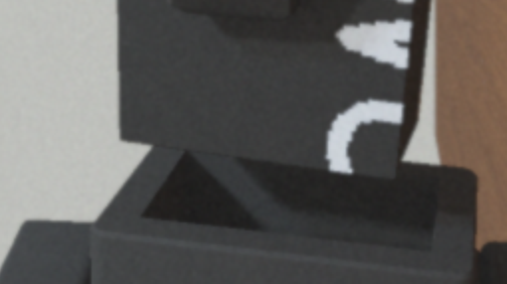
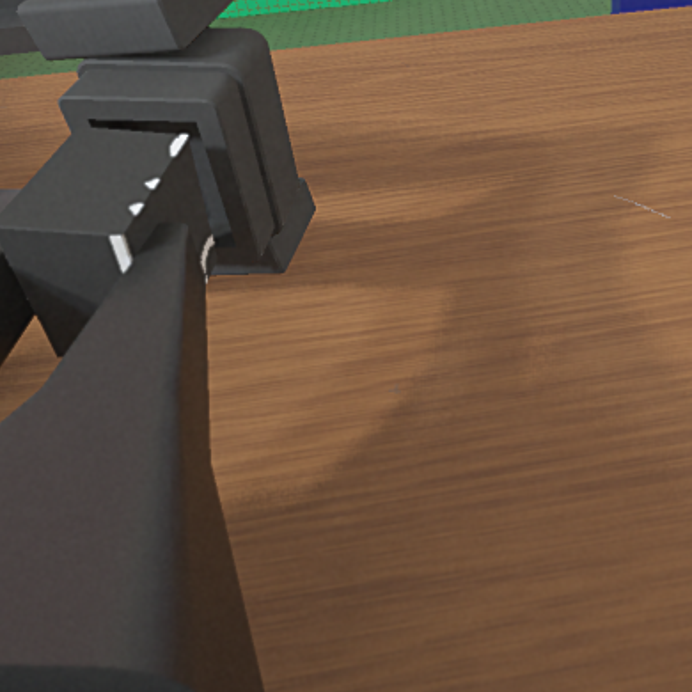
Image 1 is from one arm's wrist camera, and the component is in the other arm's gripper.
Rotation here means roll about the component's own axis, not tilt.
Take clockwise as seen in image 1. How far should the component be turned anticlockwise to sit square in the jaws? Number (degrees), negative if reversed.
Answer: +4
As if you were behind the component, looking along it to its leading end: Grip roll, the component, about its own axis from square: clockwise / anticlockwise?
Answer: clockwise
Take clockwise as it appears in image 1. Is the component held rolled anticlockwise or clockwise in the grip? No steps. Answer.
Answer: clockwise
